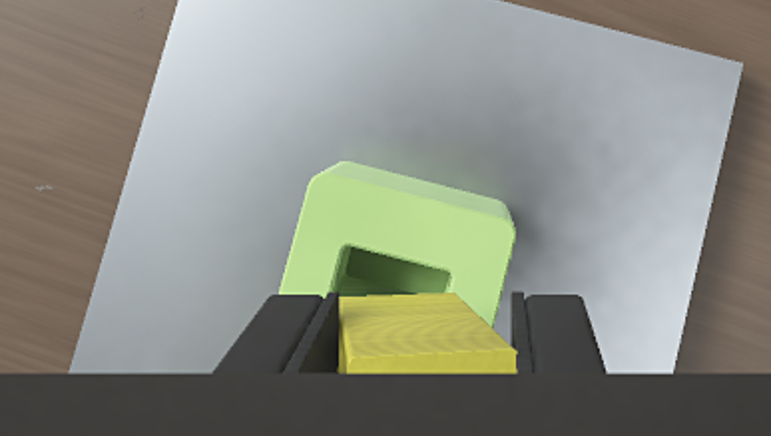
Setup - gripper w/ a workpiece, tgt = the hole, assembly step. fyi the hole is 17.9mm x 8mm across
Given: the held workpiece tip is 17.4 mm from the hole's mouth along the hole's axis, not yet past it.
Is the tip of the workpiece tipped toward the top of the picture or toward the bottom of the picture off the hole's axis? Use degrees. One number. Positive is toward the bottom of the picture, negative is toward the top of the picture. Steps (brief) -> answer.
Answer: Tip at (397, 321)
30 mm back along its center line: (424, 372)
If it were straight, that would be at (376, 391)
The difference has a component of 16.9 px toward the top of the picture
At about 9.64 px/mm, that's 16.9 / 9.64 = 1.8 mm
Its rear end leans asin(1.8 / 30) = 3° that way, so its tip points toward the bottom of the picture
So: +3
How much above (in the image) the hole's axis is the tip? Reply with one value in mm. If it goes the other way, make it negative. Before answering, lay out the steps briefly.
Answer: Tip at (397, 321), hole at (392, 284)
Gap along the axis ≈ 17.4 mm
Pushed straight in, it lands at (405, 294)
Its miss has a component of 10.8 px toward the bottom of the picture
Scale that way ≈ 6.47 px/mm
Offset = 10.8 / 6.47 = 1.7 mm
So: -1.7
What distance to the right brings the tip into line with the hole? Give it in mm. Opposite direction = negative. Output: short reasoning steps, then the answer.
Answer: Tip at (397, 321), hole at (392, 284)
Gap along the axis ≈ 17.4 mm
Pushed straight in, it lands at (405, 294)
Its miss has a component of 13.1 px to the right
Scale that way ≈ 6.32 px/mm
Offset = 13.1 / 6.32 = 2.1 mm
So: -2.1
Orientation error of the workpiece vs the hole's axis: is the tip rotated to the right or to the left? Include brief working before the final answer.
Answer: Tip at (397, 321)
30 mm back along its center line: (424, 372)
If it were straight, that would be at (376, 391)
The difference has a component of 47.8 px to the right
At about 9.33 px/mm, that's 47.8 / 9.33 = 5.1 mm
Its rear end leans asin(5.1 / 30) = 10° that way, so its tip points to the left
So: left
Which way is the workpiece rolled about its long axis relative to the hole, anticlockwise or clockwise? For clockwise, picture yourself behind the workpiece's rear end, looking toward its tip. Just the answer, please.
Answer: anticlockwise
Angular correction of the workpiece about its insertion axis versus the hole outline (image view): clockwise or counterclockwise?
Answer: clockwise
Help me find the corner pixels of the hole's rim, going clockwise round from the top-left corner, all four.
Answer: (344, 245), (453, 273), (440, 323), (330, 294)
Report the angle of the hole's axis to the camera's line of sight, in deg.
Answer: 12°
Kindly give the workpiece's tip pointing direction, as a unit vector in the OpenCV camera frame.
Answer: [-0.20, 0.16, 0.97]
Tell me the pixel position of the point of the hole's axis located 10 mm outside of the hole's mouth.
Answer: (386, 298)
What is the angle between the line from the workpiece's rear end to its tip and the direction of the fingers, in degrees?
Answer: 14°
